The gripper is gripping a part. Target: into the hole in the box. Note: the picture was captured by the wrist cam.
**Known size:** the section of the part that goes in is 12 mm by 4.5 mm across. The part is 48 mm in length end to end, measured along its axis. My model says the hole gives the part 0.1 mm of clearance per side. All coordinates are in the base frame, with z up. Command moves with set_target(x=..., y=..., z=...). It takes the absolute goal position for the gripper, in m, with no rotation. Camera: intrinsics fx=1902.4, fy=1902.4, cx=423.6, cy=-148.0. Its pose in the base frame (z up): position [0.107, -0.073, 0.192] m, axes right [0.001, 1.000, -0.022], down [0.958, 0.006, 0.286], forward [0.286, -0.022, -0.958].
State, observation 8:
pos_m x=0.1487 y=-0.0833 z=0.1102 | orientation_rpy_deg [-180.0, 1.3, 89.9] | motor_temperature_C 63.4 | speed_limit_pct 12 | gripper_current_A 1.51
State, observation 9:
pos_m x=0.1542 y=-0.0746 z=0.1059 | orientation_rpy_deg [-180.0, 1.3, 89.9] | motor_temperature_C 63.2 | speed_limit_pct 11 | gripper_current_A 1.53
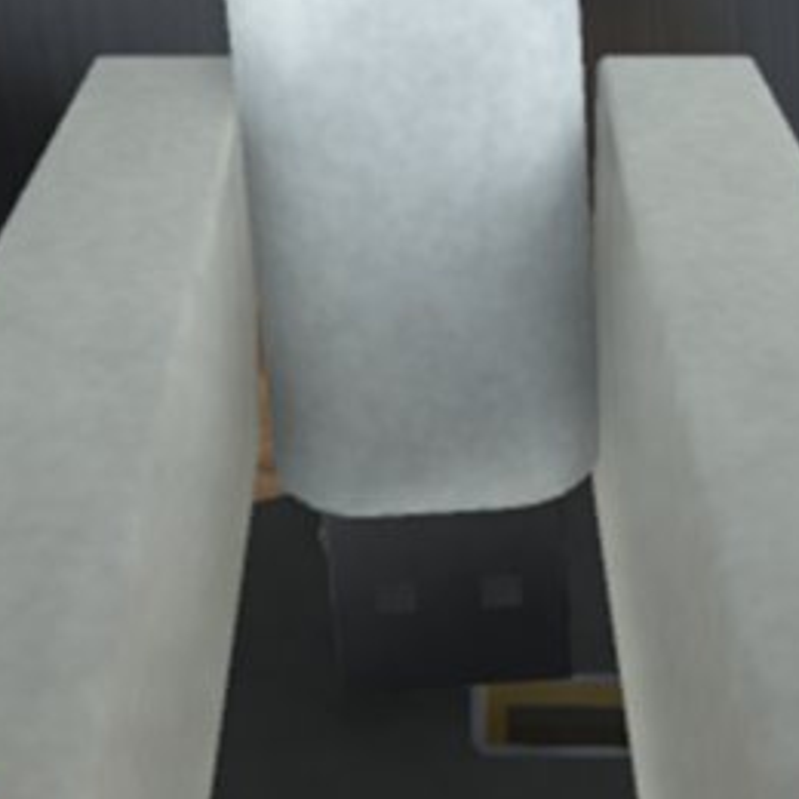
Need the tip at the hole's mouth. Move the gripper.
set_target(x=0.1577, y=-0.0670, z=0.1056)
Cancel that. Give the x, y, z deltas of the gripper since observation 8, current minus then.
x=0.0055 y=0.0087 z=-0.0043
